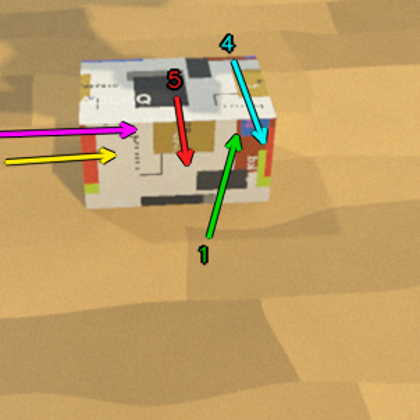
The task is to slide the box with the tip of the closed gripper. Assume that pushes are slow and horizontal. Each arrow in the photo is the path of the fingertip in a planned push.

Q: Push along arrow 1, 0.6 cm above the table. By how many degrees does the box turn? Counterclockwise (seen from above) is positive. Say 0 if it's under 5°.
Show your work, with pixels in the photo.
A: The push goes from (209, 236) to (236, 136).
In the photo, it goes mostly up.
The center of mass is at (173, 130). Projected to the push's height, it's at (173, 157).
The push's line passes right of the center of mass.
Pushing up, right of the center of mass, turns it counterclockwise.
Answer: 44
